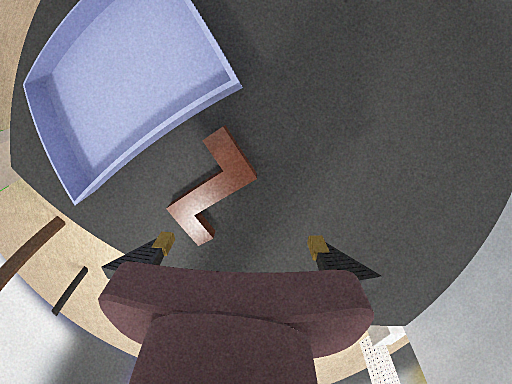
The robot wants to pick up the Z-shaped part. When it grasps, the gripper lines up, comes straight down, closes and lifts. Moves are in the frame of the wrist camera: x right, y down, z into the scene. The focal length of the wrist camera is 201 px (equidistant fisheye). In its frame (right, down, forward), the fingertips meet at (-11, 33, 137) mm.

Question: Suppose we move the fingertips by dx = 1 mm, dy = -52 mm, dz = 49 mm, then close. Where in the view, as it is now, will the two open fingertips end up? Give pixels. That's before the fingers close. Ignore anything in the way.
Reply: (194, 171) and (295, 172)

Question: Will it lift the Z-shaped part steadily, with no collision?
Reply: Yes
